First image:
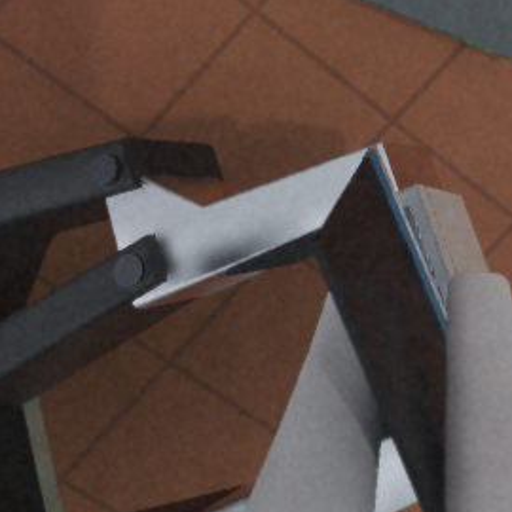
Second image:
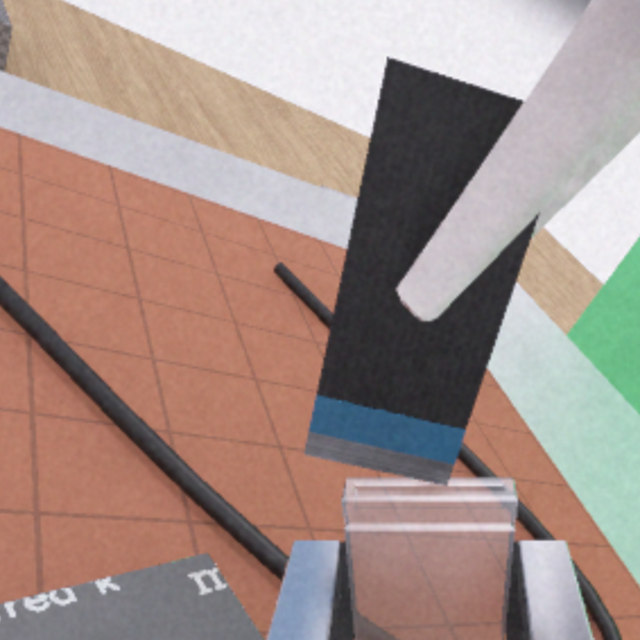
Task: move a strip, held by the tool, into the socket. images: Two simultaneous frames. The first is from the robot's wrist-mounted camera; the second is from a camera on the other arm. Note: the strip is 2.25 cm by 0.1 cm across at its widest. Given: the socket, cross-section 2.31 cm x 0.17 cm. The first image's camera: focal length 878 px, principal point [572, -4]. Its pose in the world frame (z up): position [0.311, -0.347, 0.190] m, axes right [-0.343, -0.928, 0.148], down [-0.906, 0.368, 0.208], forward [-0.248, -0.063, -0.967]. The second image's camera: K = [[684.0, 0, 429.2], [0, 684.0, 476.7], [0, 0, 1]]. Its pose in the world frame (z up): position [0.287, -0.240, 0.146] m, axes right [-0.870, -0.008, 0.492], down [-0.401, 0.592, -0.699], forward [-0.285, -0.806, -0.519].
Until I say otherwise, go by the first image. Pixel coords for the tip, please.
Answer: [407, 230]
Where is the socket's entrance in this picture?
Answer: [432, 294]
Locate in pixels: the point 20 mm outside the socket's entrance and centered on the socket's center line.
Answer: [394, 306]
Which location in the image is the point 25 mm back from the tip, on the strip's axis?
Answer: [399, 285]
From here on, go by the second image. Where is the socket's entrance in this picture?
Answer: [429, 487]
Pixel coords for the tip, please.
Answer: [376, 469]
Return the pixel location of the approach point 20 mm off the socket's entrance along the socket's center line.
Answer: [429, 372]
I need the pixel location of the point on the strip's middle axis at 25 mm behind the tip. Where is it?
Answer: [419, 314]
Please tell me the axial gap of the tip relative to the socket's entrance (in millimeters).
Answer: 3.2
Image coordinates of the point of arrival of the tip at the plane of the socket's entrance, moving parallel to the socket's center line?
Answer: [377, 485]
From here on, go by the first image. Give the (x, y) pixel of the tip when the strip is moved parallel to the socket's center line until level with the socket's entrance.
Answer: [413, 230]
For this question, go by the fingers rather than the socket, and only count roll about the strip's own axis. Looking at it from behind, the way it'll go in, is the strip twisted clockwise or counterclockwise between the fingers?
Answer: counterclockwise
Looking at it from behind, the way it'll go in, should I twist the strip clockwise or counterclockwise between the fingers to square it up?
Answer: clockwise
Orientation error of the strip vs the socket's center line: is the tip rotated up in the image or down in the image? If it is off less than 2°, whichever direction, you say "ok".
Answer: up
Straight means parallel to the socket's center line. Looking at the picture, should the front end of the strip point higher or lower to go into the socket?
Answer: lower
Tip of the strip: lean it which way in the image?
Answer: Right
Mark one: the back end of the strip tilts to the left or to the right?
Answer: right
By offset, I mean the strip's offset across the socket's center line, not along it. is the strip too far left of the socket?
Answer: yes
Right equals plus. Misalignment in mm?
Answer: -2.7 mm
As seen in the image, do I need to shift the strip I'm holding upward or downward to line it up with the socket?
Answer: downward
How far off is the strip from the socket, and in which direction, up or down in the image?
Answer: 7.6 mm up
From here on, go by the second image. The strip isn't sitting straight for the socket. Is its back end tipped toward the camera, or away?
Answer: Away
